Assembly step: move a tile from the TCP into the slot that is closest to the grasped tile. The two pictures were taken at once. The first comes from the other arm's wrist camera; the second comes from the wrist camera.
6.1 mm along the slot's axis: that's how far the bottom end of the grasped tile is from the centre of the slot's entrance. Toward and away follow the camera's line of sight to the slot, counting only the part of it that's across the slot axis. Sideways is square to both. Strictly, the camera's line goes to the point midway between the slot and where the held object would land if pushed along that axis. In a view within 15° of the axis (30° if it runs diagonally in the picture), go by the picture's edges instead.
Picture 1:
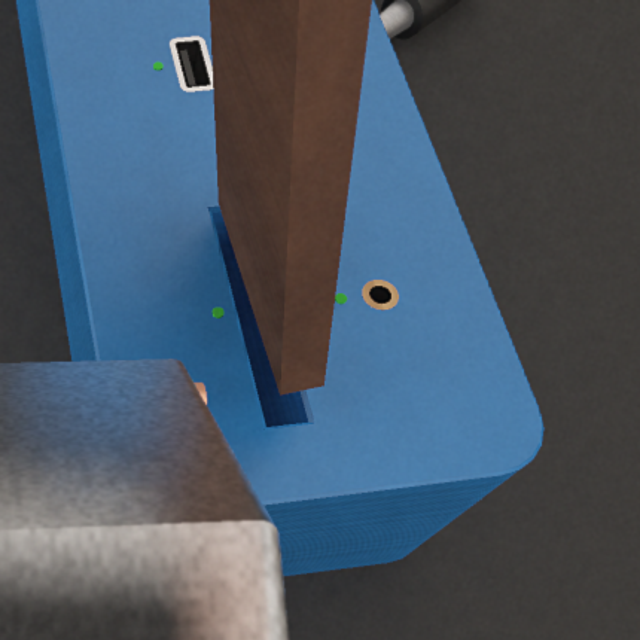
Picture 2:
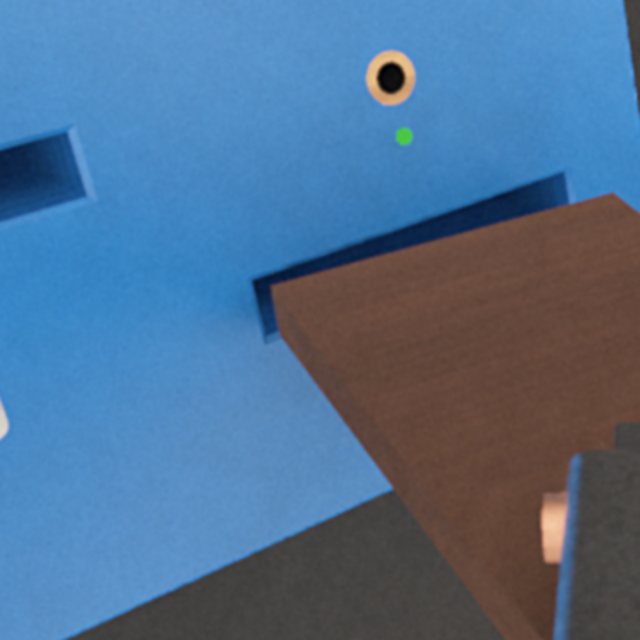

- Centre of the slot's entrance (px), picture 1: [258, 308]
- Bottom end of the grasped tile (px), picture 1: [266, 287]
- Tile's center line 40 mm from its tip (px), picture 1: [271, 58]
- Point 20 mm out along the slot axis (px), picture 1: [287, 231]
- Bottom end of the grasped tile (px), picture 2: [453, 260]
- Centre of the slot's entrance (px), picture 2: [427, 250]
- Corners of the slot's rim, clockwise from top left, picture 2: [253, 281], [567, 172], [575, 223], [268, 337]
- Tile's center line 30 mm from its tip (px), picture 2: [570, 377]
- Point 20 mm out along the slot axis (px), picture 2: [519, 285]
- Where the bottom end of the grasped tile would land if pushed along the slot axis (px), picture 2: [426, 249]
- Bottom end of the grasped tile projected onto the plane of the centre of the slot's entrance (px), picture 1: [258, 308]
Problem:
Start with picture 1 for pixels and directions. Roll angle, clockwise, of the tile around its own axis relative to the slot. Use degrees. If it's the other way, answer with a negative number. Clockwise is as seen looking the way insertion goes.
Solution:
0
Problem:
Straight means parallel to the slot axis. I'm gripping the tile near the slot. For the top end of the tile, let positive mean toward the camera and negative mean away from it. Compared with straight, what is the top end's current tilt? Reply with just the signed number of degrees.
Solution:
-3
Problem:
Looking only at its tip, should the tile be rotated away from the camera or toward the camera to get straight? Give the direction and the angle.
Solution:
Away from the camera, 3°
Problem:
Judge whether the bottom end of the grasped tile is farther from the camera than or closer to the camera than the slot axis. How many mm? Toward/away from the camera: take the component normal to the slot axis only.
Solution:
0 mm
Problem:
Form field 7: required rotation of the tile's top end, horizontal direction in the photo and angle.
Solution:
Right, 13°
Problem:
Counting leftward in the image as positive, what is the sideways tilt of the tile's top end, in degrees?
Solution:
13°
